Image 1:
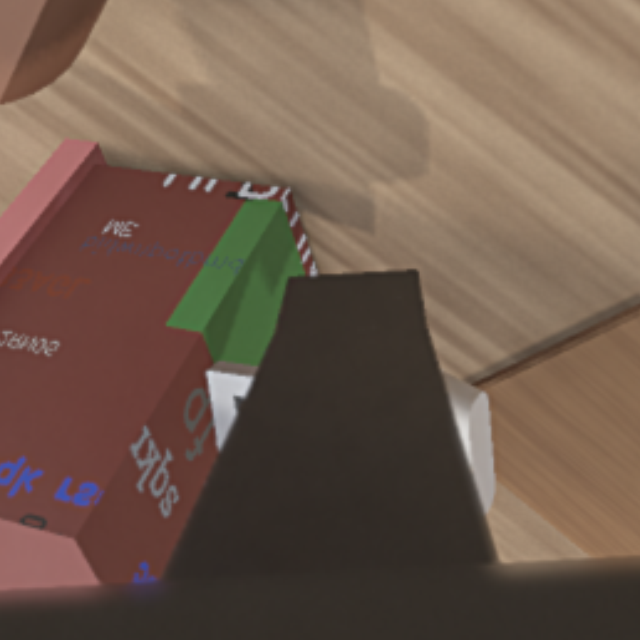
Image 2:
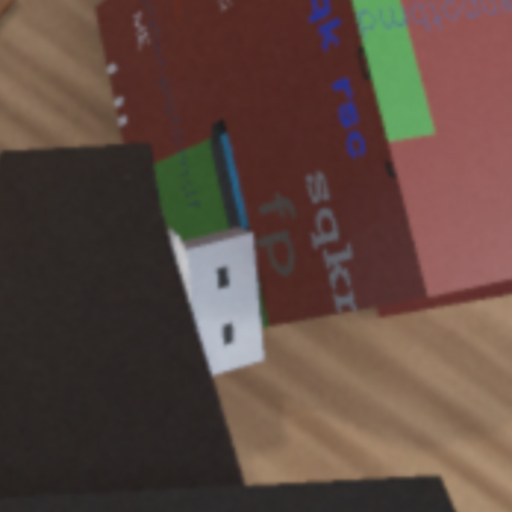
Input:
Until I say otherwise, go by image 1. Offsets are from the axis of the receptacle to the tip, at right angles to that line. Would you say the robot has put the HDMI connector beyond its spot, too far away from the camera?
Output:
No
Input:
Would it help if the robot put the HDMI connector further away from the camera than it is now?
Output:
Yes
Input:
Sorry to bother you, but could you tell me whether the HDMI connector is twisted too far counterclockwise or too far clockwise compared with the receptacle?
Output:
Clockwise
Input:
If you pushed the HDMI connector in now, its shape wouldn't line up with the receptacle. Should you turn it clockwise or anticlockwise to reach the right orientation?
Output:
Turn it anticlockwise.
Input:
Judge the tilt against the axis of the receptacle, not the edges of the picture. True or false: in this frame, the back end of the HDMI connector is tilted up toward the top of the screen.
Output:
True
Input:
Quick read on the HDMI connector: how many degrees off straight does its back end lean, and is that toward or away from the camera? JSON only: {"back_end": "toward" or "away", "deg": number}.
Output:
{"back_end": "toward", "deg": 3}
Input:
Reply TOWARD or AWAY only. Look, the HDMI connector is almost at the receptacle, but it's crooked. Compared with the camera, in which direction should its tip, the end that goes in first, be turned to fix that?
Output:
TOWARD
